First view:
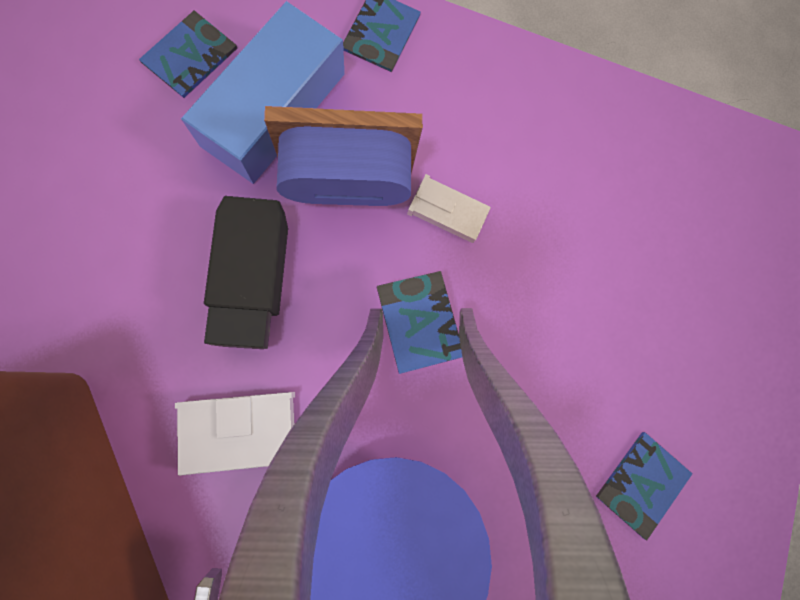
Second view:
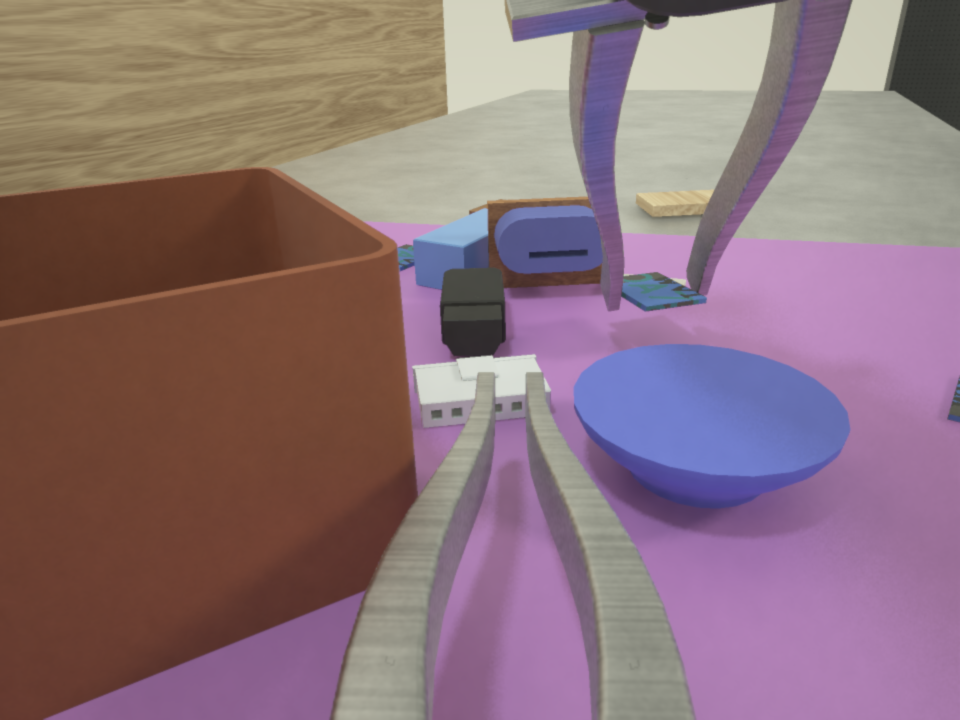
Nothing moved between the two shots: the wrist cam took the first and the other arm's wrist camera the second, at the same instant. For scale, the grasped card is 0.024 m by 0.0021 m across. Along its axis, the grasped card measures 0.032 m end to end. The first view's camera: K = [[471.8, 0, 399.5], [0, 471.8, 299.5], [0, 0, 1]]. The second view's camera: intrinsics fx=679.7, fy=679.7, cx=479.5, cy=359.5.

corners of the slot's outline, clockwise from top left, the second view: (528, 252), (588, 249), (587, 256), (528, 258)
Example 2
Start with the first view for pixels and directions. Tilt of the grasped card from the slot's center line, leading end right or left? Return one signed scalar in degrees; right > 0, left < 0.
-15
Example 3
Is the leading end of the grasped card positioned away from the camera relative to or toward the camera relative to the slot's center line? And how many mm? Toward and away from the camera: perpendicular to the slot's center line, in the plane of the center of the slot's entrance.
2 mm away
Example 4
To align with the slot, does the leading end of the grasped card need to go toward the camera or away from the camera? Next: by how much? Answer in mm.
2 mm toward
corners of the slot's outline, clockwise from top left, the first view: (314, 194), (383, 196), (382, 200), (314, 197)
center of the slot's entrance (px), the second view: (558, 254)
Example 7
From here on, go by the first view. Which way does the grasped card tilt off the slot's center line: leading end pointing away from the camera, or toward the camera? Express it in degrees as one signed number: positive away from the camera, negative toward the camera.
1
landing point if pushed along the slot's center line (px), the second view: (610, 254)
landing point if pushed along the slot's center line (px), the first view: (408, 200)
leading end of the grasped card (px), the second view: (629, 277)
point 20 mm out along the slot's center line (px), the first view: (347, 250)
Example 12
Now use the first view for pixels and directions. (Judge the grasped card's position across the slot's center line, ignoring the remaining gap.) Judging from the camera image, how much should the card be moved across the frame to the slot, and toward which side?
22 mm toward the left
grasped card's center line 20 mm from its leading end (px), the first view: (423, 332)
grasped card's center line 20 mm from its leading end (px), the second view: (657, 293)
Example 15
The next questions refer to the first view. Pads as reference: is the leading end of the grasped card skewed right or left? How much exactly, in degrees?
15 deg left
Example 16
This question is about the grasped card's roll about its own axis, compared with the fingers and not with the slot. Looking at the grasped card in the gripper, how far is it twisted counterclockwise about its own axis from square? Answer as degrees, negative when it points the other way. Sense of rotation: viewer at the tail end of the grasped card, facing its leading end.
-8
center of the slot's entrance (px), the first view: (348, 197)
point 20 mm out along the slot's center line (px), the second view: (567, 269)
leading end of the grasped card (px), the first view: (408, 278)
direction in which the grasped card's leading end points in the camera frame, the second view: [-0.32, -0.39, 0.86]
